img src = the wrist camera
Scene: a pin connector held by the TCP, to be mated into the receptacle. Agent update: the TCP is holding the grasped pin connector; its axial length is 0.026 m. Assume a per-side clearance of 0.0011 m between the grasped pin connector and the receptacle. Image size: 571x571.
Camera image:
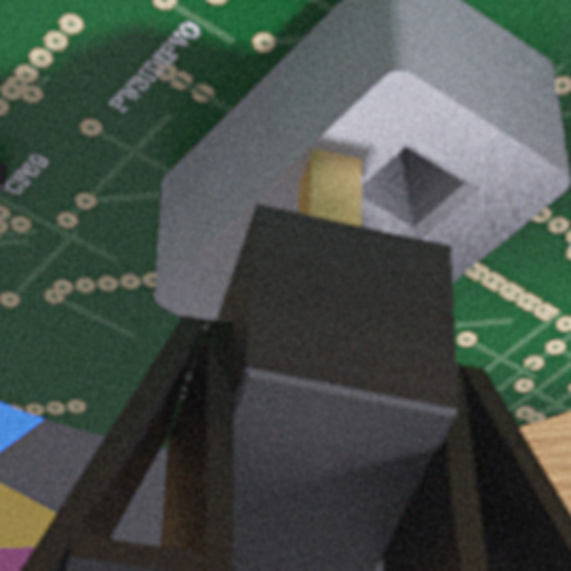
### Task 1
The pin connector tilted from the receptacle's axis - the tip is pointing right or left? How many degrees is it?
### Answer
2 deg right
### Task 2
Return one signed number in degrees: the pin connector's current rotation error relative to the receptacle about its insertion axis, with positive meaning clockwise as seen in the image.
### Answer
-23
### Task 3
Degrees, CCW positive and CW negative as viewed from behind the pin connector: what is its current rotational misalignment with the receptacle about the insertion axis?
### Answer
23°
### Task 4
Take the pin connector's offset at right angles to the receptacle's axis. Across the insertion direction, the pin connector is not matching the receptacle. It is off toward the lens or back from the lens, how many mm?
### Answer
Toward the lens, 1.5 mm.
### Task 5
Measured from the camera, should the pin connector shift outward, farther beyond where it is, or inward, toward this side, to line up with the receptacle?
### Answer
Outward
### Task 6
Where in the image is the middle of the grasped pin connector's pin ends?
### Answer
(307, 230)
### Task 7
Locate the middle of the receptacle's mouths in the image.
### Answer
(356, 241)
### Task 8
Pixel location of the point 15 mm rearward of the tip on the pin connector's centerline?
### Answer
(302, 385)
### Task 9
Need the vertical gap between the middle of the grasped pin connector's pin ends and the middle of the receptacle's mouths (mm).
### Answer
0.2
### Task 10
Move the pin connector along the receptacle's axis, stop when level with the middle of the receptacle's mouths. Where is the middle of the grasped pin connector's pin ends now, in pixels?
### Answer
(307, 228)
